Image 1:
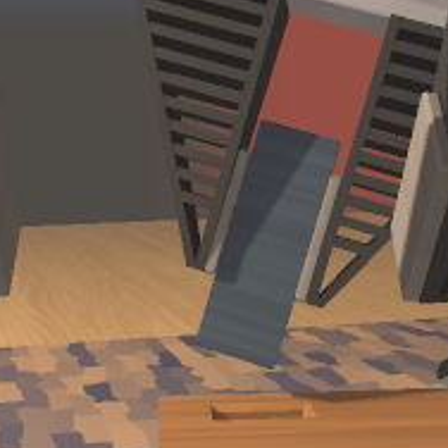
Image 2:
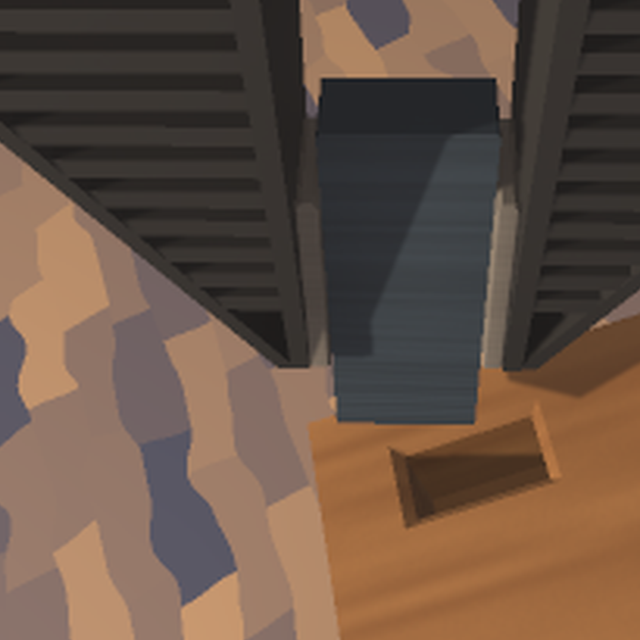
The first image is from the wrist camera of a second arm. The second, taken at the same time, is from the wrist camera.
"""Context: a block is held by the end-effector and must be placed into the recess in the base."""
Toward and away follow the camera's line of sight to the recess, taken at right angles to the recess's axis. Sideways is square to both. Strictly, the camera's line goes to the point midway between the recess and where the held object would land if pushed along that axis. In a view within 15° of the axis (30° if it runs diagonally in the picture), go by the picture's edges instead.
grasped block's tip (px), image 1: [235, 354]
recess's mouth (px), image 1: [261, 410]
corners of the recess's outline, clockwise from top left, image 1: [217, 405], [301, 403], [308, 415], [219, 418]
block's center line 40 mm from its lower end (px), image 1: [297, 145]
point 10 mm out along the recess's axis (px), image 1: [260, 355]
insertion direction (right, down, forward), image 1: [0.03, 1.00, 0.04]
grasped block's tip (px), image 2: [406, 396]
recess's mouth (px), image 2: [472, 462]
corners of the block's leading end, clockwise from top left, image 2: [339, 368], [472, 369], [474, 426], [336, 424]
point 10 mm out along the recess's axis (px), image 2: [448, 421]
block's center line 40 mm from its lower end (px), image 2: [408, 128]
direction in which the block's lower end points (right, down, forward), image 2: [0.01, 0.66, 0.75]
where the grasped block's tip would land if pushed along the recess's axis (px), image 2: [429, 433]
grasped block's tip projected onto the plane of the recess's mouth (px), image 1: [236, 403]
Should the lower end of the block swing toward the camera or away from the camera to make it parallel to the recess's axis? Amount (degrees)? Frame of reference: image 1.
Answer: away, 2 deg
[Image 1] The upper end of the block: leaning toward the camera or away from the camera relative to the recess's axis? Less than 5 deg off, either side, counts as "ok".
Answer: ok
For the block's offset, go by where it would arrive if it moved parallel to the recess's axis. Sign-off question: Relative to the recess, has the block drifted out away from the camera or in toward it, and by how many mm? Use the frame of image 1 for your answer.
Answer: Out away from the camera, 4.8 mm
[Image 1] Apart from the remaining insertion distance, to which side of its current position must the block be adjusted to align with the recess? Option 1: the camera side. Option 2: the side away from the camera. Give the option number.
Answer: 1
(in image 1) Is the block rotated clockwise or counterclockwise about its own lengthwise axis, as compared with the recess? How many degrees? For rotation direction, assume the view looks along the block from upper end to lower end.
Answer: clockwise, 11 deg
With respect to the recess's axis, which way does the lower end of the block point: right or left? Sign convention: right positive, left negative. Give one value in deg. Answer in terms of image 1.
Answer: -18
